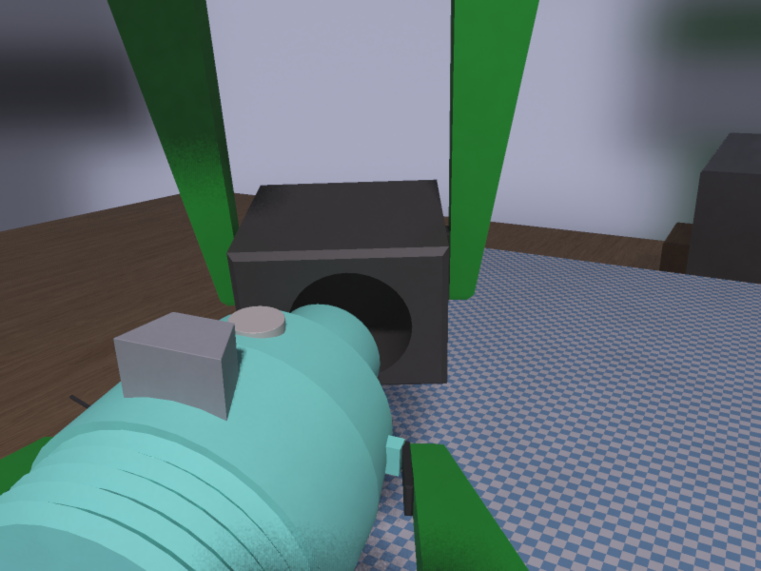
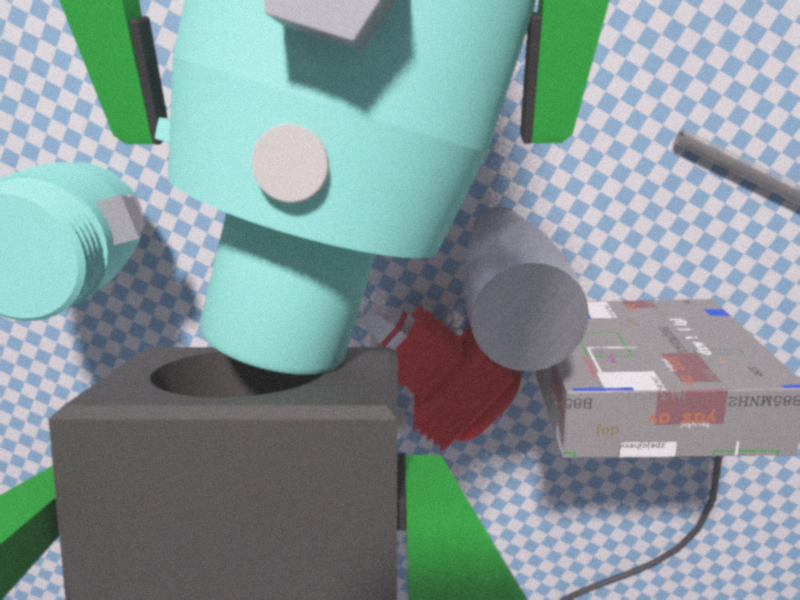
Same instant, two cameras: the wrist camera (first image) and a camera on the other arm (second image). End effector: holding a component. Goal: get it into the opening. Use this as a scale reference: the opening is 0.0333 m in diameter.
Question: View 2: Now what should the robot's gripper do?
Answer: Tilt the component's back end 16° left and 7° away from the camera, pivoting on its leading end. Shift the component 6.4 mm left and 3.3 mm towards the camera. Then guide it straight in.
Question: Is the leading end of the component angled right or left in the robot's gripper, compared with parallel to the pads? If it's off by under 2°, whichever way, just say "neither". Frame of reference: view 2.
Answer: left
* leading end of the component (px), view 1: (329, 351)
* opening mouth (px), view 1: (349, 328)
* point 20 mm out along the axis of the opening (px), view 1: (345, 372)
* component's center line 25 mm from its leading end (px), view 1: (289, 404)
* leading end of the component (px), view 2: (272, 343)
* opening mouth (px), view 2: (240, 370)
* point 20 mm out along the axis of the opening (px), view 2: (236, 267)
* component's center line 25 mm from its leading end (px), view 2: (304, 223)
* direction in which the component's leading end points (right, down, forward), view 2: [-0.29, 0.93, 0.24]
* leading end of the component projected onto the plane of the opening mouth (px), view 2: (273, 364)
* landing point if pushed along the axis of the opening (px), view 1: (330, 342)
